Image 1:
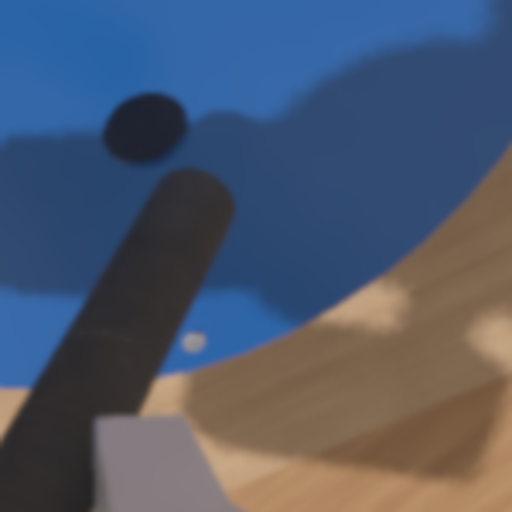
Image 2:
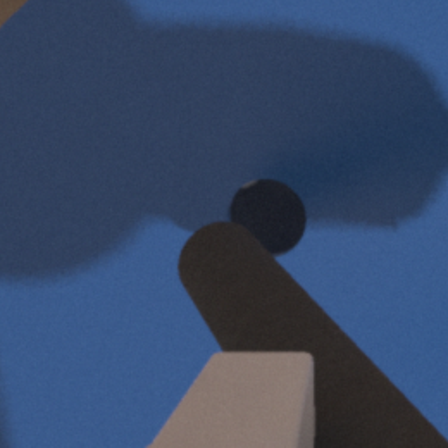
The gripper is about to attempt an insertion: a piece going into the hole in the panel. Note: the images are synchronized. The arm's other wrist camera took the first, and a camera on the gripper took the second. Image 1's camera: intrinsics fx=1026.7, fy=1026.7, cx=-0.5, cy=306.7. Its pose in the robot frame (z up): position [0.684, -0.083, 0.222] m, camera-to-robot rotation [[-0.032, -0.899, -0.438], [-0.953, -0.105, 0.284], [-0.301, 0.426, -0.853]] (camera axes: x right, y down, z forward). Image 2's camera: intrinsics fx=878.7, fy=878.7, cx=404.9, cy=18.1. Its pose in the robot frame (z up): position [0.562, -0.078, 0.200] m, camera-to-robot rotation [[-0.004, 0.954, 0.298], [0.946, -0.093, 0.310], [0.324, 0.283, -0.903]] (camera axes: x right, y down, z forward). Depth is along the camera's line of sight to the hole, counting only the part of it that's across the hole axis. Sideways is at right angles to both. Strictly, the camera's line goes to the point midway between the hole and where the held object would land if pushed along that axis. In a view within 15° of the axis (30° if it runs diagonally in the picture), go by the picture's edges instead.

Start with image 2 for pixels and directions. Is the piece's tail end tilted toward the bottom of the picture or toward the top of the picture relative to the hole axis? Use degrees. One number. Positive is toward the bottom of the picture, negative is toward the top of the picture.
+1
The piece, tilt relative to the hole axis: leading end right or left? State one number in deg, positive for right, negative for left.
-30
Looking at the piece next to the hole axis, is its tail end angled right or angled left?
Right
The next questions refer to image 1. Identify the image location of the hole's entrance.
(146, 131)
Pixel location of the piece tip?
(193, 205)
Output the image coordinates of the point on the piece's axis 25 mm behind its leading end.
(136, 309)
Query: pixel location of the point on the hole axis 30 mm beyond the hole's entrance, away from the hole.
(194, 245)
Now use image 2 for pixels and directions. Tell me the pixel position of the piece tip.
(218, 261)
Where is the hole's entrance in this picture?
(266, 218)
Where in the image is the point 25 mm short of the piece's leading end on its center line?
(271, 329)
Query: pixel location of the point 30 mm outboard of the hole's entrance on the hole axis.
(215, 284)
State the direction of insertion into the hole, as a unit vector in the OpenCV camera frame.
[0.07, -0.07, 1.00]
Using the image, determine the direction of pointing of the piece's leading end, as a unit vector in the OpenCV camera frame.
[-0.44, -0.08, 0.90]
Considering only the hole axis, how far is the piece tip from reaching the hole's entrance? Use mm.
20.9 mm
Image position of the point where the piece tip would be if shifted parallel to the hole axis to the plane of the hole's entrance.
(253, 218)
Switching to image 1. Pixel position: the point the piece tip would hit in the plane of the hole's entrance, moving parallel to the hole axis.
(159, 130)
